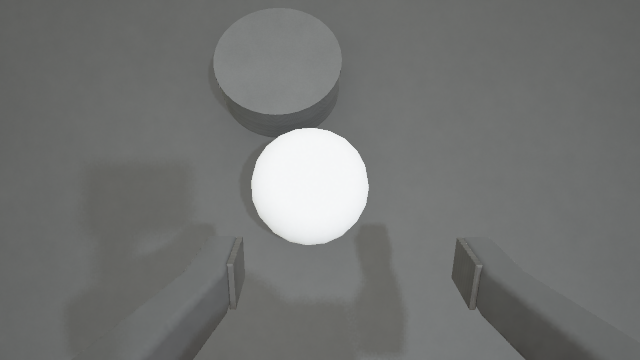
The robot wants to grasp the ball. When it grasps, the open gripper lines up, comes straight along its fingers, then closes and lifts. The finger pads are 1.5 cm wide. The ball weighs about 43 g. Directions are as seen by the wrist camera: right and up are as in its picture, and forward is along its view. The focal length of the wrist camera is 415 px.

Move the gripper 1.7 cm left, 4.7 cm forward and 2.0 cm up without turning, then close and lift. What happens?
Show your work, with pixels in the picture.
Open fingertips: (224, 189) and (378, 190)
Their height above the table: 3.1 cm
Way in: clear.
The fingers overlap it by 1.9 cm from their tips.
Width at the pads: 4.8 cm
Once gripped, the pads press on it about 15° from head-on.
Weight: about 43 g
Center of mass: (310, 186)
The pads can hold that.
Answer: It's held firmly, and lifts cleanly.
